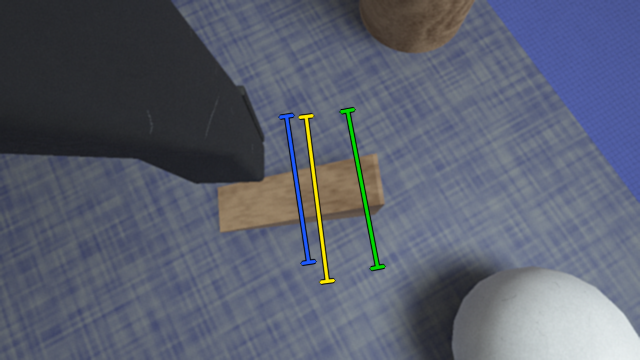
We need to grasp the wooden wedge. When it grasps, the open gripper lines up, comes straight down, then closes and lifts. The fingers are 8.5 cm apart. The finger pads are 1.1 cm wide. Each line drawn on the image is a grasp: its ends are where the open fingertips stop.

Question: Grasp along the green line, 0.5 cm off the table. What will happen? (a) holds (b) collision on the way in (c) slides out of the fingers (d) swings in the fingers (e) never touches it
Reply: a
